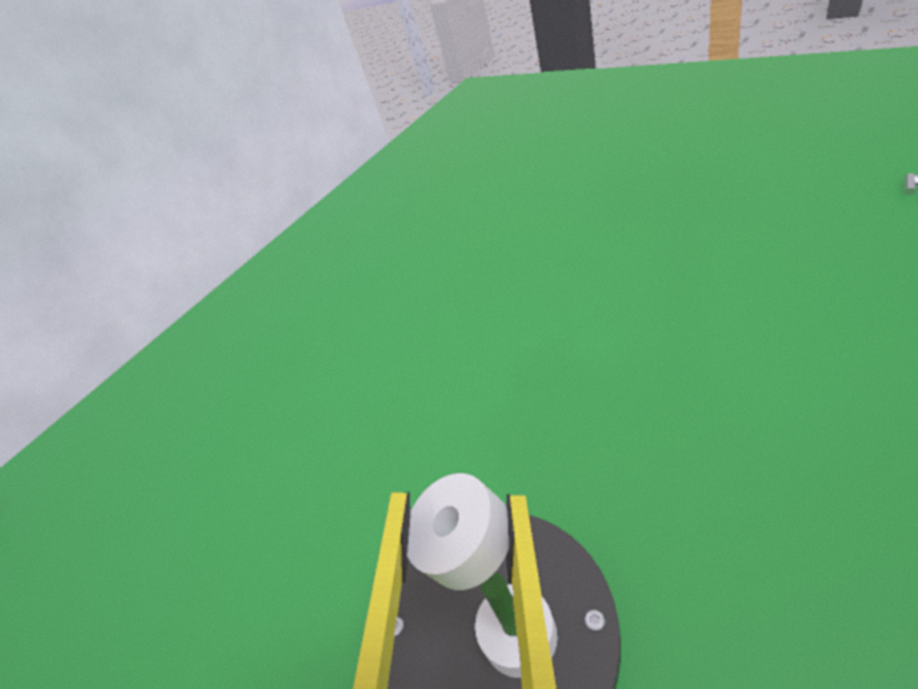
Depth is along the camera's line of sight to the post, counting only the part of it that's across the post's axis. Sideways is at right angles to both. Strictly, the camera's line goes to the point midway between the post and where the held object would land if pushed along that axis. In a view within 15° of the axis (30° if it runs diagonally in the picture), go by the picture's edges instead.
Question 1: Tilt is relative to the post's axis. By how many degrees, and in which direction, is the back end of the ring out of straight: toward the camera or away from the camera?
7.8°, away from the camera

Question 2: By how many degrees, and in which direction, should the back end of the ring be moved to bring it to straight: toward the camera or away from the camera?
7.8°, toward the camera

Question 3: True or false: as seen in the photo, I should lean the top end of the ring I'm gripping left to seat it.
False
